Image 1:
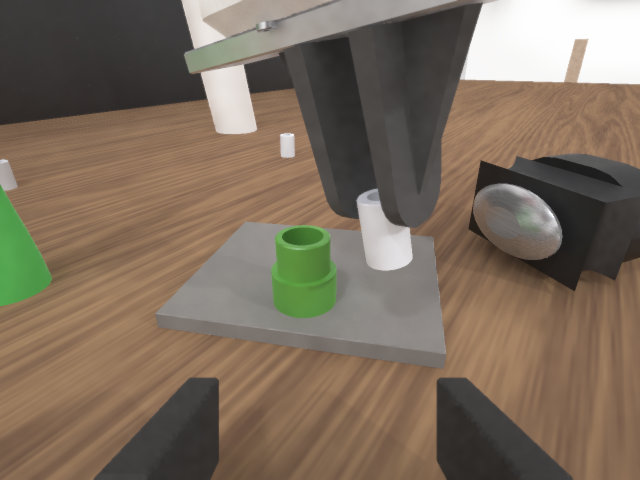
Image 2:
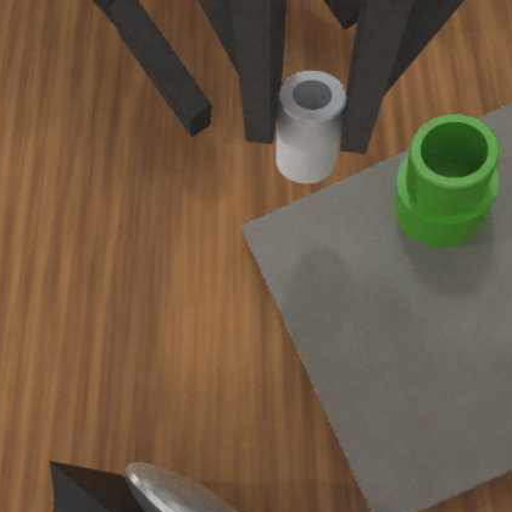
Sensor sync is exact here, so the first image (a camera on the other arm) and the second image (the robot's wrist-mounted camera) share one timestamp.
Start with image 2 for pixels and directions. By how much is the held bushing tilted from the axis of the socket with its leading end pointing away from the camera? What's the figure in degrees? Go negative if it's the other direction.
-6.0

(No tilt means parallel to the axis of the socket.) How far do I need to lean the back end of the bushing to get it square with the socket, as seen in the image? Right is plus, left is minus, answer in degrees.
-8.6°

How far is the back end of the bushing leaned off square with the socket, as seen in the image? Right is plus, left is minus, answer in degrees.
8.6°
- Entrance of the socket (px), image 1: (302, 235)
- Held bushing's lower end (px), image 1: (389, 258)
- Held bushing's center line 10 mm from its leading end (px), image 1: (384, 225)
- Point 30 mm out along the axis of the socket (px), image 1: (299, 140)
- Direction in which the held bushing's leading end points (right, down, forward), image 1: [0.19, 0.89, 0.42]
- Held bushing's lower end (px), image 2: (305, 158)
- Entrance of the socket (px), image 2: (454, 149)
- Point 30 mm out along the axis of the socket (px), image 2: (478, 42)
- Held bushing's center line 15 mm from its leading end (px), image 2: (310, 108)
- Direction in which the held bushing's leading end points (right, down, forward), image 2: [0.01, 0.43, 0.90]
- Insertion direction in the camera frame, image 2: [0.17, 0.35, 0.92]
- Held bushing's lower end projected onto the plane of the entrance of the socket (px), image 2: (306, 162)
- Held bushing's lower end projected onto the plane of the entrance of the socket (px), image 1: (388, 262)
